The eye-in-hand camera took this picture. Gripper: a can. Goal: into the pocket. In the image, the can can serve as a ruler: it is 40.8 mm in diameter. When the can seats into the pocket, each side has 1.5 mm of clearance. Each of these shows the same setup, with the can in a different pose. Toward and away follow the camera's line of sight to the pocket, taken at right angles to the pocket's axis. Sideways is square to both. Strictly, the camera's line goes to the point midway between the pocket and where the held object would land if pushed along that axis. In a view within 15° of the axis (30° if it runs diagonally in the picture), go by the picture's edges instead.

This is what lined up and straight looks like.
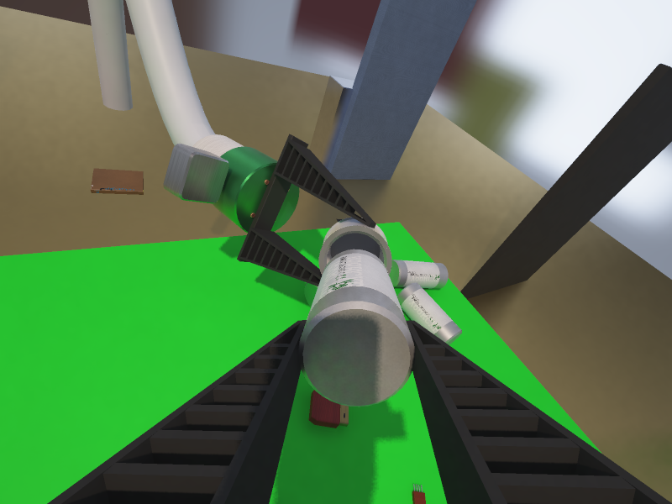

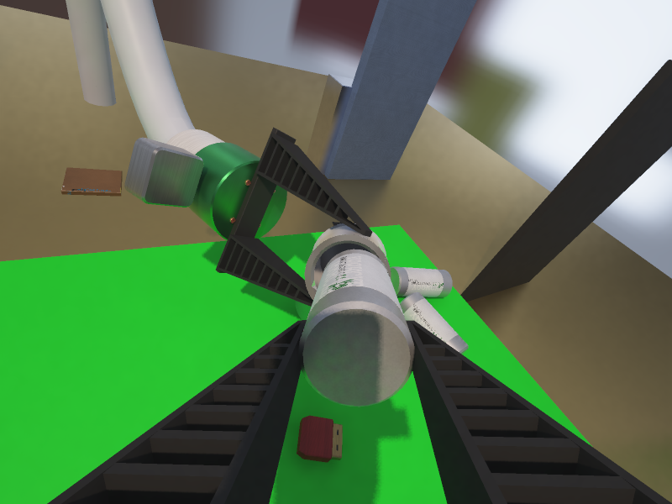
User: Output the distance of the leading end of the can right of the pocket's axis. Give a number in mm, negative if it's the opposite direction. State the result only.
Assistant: +5
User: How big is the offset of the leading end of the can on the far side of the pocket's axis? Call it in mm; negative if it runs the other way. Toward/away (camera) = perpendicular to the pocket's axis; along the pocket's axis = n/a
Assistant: 0
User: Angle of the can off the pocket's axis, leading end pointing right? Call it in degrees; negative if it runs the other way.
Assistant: 0.0

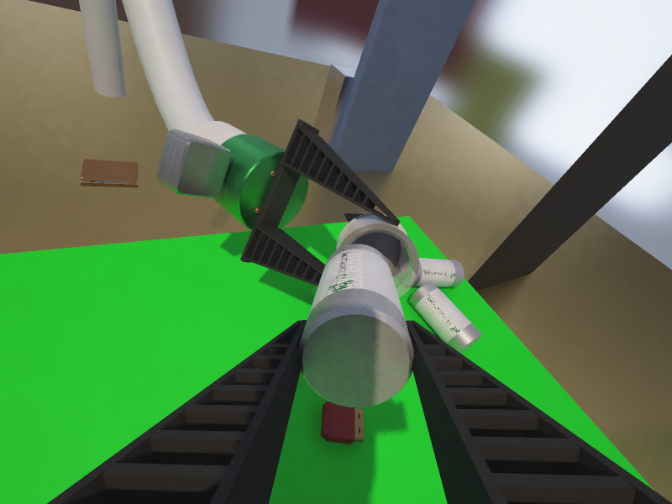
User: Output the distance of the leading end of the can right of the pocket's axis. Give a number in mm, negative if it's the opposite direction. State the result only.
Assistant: -13
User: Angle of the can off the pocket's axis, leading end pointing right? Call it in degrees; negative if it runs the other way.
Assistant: +1.1

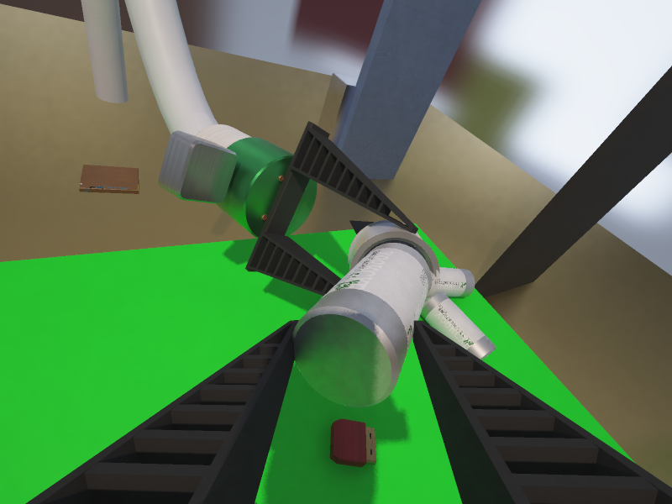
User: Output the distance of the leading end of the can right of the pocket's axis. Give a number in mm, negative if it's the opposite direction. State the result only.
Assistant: +1
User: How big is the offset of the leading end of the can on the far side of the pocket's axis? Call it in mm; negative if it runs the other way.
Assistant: -2
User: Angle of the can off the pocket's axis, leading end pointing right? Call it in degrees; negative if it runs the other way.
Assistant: +19.7

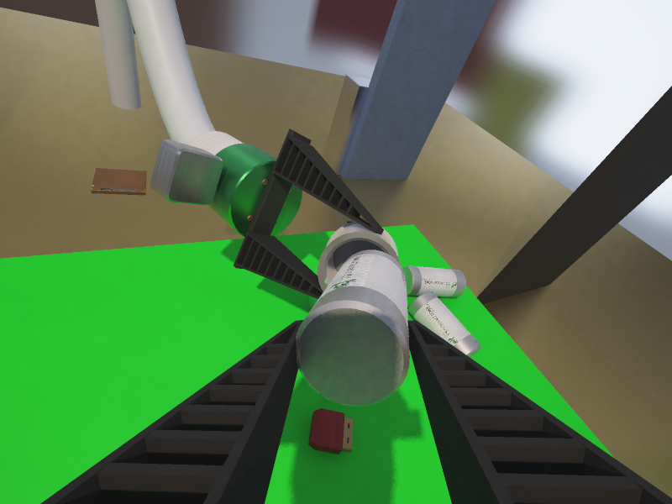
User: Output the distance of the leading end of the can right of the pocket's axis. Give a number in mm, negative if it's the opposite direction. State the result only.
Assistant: +9
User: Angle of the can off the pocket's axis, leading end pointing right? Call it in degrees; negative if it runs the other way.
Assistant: +5.2

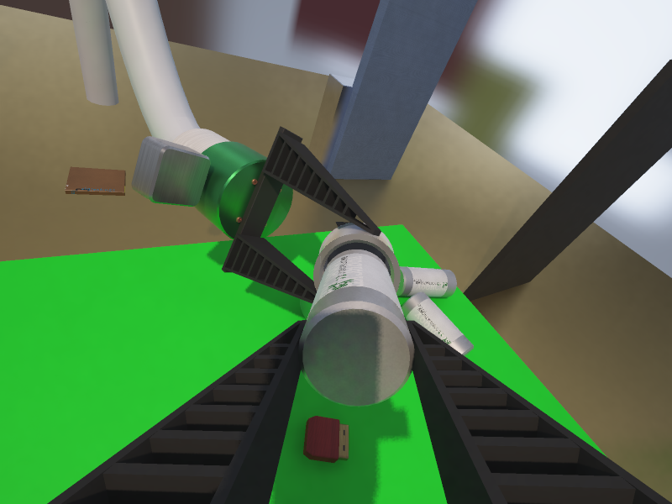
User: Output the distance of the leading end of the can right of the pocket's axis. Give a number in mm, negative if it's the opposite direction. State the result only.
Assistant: 0
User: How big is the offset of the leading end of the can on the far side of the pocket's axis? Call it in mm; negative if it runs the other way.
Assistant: 0
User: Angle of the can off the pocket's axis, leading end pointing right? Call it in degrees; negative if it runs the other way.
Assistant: +0.4

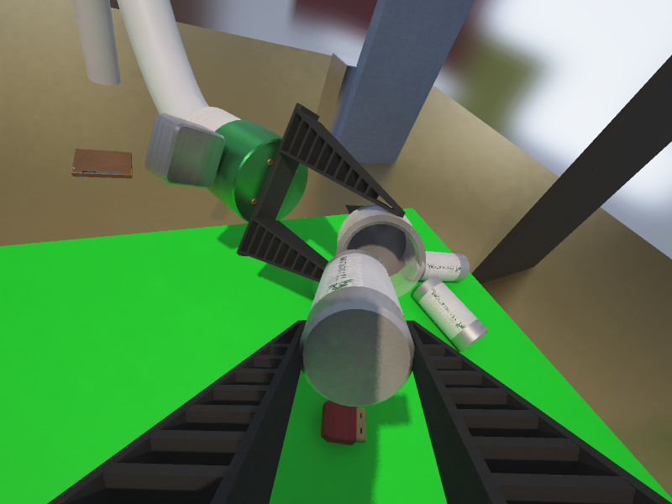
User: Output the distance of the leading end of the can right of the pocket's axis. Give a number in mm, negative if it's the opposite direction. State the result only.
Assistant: -17
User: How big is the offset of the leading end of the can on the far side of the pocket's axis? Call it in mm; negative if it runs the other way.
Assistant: +10
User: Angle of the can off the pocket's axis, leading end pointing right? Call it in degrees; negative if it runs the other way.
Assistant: -0.6

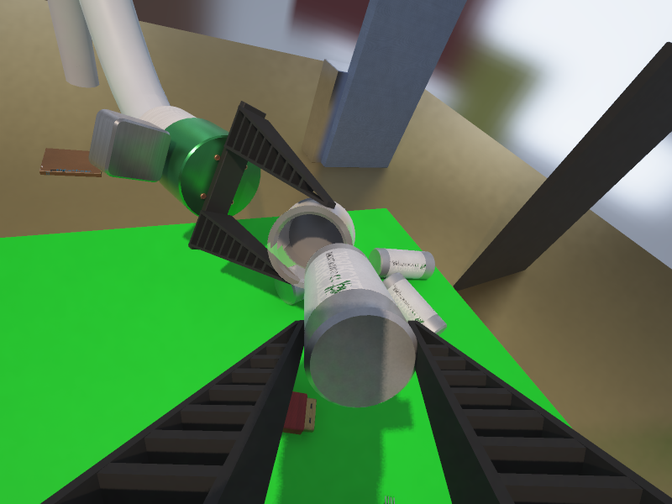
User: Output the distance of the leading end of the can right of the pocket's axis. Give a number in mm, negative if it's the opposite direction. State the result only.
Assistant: +22
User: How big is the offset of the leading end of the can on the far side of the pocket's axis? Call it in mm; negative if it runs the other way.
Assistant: +6
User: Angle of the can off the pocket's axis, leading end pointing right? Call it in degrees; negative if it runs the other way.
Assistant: -8.6
